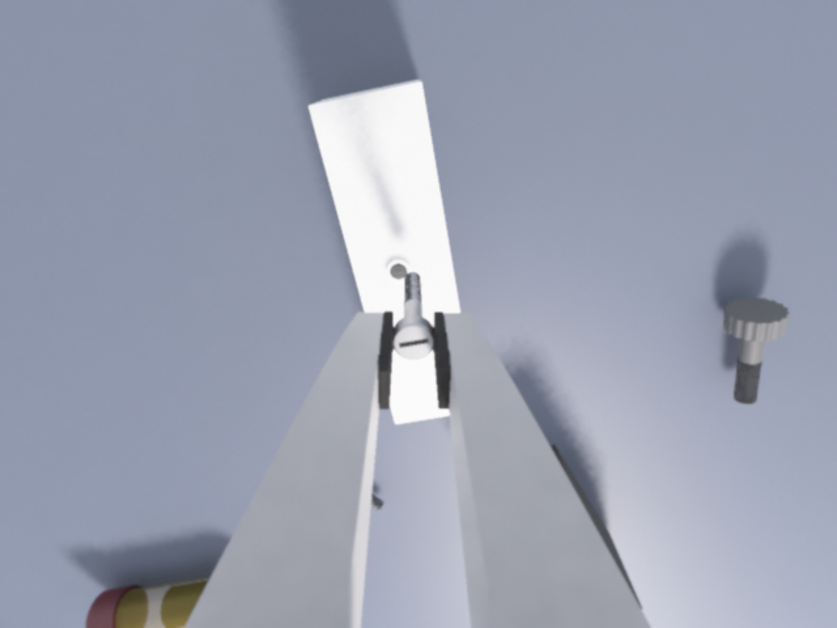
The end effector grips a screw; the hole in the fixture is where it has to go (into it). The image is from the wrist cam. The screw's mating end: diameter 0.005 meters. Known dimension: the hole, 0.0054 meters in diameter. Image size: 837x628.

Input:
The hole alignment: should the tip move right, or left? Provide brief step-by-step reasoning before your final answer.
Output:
Tip at (412, 279), hole at (398, 271)
Gap along the axis ≈ 7.0 mm
Pushed straight in, it lands at (412, 269)
Its miss has a component of 13.9 px right
Scale that way ≈ 3.32 px/mm
Offset = 13.9 / 3.32 = 4.2 mm
Answer: left
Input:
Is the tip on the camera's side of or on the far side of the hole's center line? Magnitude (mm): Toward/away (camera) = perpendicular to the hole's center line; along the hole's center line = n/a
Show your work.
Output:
Tip at (412, 279), hole at (398, 271)
Gap along the axis ≈ 7.0 mm
Pushed straight in, it lands at (412, 269)
Its miss has a component of 1.8 px towards the camera
Scale that way ≈ 3.08 px/mm
Offset = 1.8 / 3.08 = 0.6 mm
Answer: camera's side, 0.6 mm
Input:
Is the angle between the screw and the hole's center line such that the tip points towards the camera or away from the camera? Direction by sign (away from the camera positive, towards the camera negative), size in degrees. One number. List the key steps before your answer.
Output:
Tip at (412, 279)
30 mm back along its center line: (413, 329)
If it were straight, that would be at (414, 330)
The difference has a component of 1.0 px towards the camera
At about 3.75 px/mm, that's 1.0 / 3.75 = 0.3 mm
Its rear end leans asin(0.3 / 30) = 1° that way, so its tip points away from the camera
Answer: 1
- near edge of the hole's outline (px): (398, 263)
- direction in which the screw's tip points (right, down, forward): [-0.02, -0.46, 0.89]
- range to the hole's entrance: 14.4 cm
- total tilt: 1 degree
